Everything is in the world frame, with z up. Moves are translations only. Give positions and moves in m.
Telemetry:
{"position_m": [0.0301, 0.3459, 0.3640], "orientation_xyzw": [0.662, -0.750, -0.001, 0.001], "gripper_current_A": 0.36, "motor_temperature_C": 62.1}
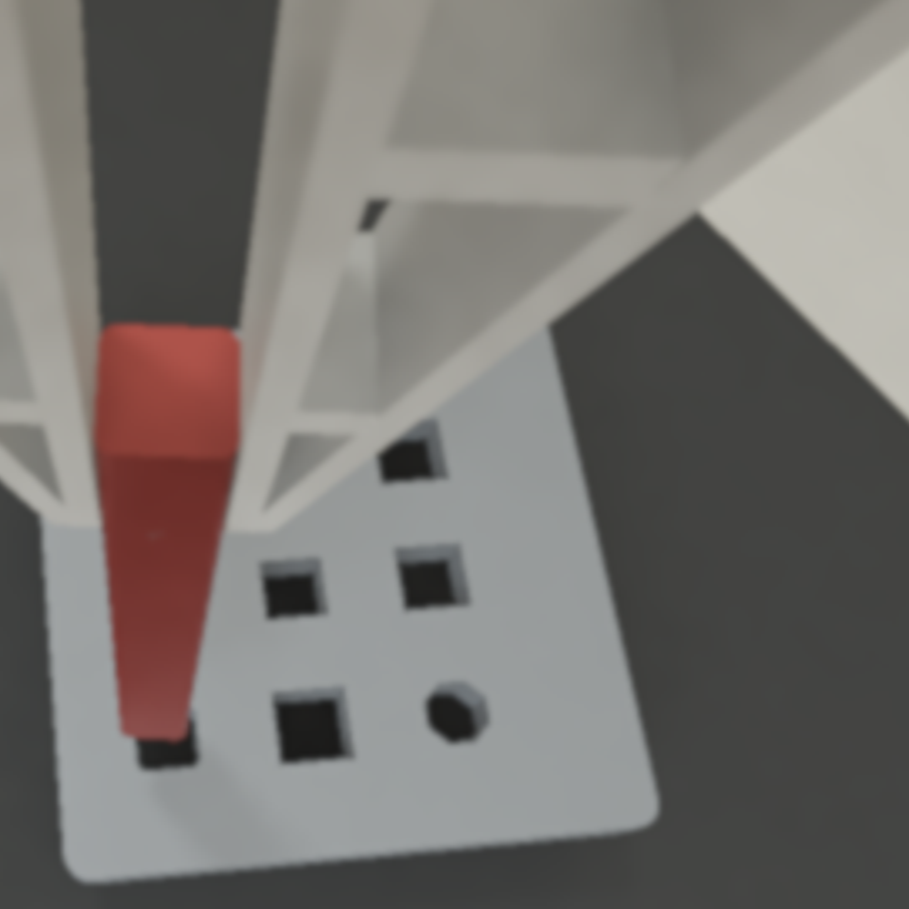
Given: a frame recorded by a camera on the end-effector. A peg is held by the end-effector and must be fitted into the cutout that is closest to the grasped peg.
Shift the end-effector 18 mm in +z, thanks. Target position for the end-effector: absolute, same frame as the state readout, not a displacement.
[0.0301, 0.3459, 0.3820]
